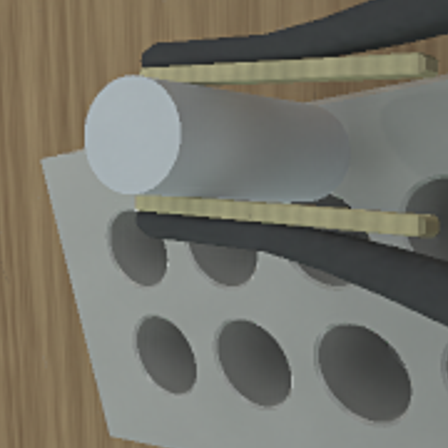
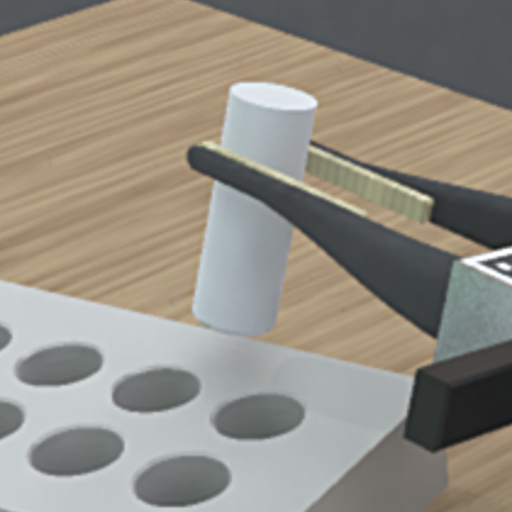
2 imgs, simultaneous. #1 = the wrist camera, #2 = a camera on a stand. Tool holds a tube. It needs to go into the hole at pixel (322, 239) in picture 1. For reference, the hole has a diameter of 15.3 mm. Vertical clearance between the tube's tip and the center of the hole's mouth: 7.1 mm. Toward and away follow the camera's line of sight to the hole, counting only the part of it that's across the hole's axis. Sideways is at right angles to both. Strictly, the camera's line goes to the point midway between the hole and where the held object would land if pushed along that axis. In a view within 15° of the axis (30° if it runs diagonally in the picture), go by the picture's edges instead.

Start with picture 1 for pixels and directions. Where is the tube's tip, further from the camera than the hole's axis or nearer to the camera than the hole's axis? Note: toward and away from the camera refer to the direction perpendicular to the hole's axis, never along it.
Nearer
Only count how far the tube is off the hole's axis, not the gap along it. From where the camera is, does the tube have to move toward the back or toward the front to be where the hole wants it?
back
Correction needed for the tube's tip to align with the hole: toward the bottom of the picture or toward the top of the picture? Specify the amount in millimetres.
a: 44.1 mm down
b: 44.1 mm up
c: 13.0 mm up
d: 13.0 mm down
d
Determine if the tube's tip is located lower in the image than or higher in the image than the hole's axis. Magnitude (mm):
13.0 mm higher
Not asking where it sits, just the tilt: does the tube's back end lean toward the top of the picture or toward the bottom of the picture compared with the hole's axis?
Up
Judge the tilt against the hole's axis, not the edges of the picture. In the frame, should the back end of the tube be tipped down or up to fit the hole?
down
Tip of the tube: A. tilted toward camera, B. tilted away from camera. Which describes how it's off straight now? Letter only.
B
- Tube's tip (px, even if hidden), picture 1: (305, 152)
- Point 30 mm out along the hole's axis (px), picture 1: (192, 290)
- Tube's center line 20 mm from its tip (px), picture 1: (228, 144)
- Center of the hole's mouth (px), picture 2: (156, 388)
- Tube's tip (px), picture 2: (233, 320)
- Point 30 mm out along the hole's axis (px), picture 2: (135, 229)
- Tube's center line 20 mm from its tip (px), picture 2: (252, 212)
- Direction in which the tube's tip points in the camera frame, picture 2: [-0.19, 0.95, 0.24]
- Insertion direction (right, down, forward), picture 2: [0.07, 0.93, 0.36]
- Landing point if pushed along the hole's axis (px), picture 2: (237, 356)
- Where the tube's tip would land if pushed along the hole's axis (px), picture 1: (333, 143)
